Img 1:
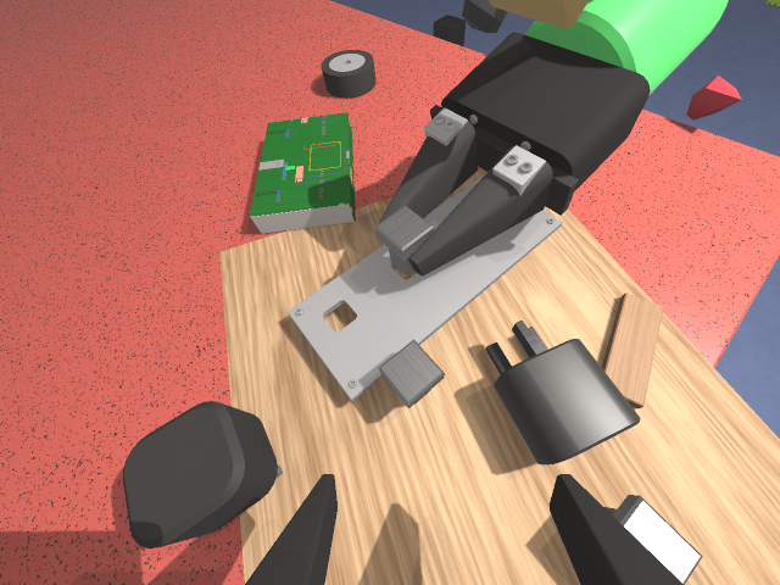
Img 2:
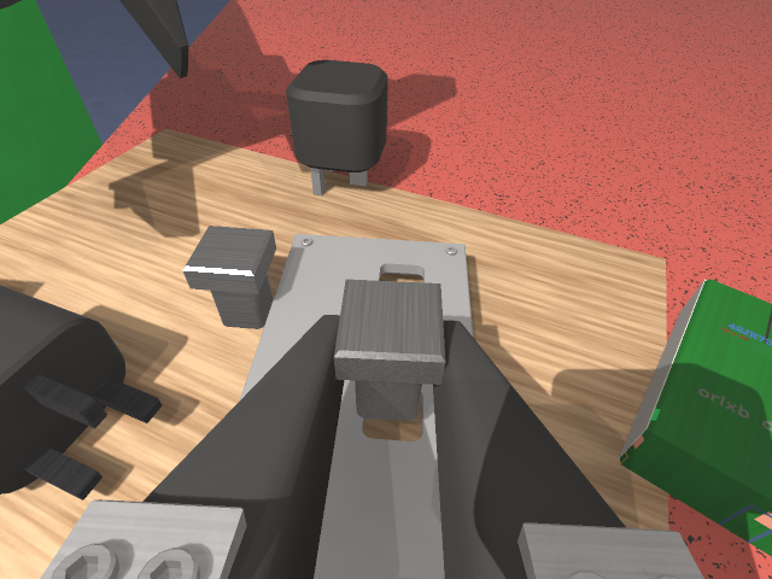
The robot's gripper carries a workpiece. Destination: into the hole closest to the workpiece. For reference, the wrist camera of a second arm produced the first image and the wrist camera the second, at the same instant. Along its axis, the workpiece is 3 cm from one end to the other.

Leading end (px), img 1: (407, 261)
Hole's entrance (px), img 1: (407, 265)
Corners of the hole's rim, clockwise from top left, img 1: (389, 265), (408, 251), (425, 266), (405, 281)
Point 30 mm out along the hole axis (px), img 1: (404, 233)
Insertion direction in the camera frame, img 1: [0.08, 0.51, 0.86]
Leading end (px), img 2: (388, 392)
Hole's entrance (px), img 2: (393, 411)
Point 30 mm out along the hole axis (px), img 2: (398, 343)
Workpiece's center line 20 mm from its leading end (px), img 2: (390, 344)
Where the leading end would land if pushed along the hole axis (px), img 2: (387, 407)
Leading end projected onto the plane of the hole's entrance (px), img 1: (407, 268)
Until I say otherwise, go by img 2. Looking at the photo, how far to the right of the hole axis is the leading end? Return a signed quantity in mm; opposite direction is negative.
-1.7
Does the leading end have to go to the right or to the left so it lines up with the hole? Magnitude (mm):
1.7 mm right
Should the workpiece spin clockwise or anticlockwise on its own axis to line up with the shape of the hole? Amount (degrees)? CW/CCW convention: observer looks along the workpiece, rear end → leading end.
1 deg clockwise
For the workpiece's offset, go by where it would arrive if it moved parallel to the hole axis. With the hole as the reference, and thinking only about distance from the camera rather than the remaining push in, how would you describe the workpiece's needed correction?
Closer to the camera
